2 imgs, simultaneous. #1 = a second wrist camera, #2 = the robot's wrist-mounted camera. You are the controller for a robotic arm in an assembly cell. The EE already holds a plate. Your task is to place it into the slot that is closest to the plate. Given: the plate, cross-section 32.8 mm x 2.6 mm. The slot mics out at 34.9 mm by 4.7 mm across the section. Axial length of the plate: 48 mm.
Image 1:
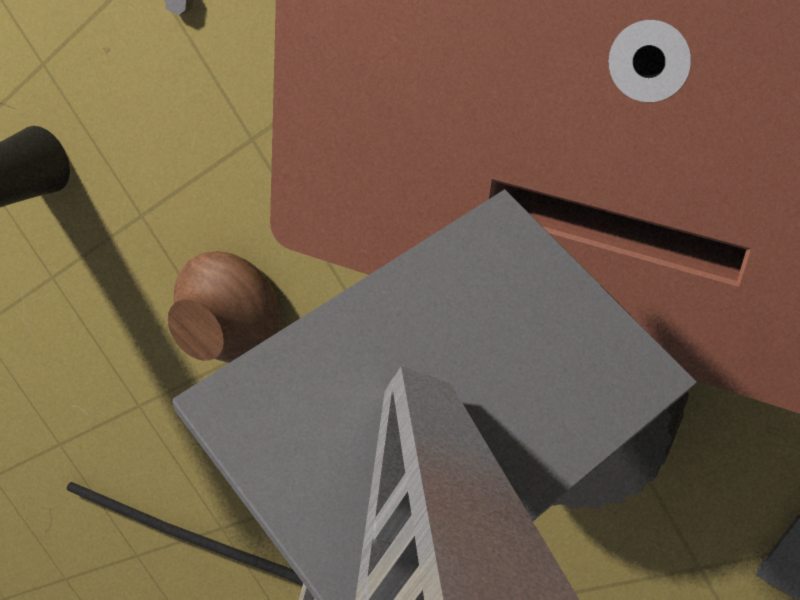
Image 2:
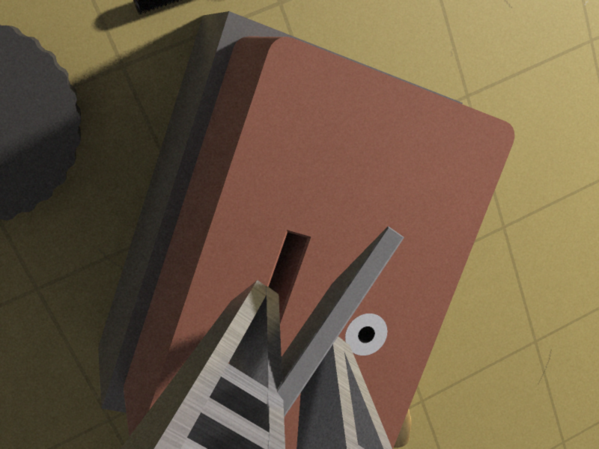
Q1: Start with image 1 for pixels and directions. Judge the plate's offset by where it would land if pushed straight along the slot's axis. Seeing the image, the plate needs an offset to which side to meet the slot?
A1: The left

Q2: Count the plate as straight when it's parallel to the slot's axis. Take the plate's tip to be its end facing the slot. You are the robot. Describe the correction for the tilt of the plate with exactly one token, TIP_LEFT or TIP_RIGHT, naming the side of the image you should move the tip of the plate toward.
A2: TIP_LEFT

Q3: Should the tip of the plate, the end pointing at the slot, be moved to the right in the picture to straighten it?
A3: No

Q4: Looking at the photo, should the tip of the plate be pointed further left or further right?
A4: It should be pointed further left.

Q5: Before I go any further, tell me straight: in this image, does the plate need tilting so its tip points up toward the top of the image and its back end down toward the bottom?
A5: No

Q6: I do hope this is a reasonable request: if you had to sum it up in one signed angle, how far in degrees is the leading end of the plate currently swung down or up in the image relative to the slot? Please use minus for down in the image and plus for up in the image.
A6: +15°

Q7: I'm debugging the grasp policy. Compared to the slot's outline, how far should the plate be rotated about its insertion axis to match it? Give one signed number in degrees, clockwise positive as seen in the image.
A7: -20°
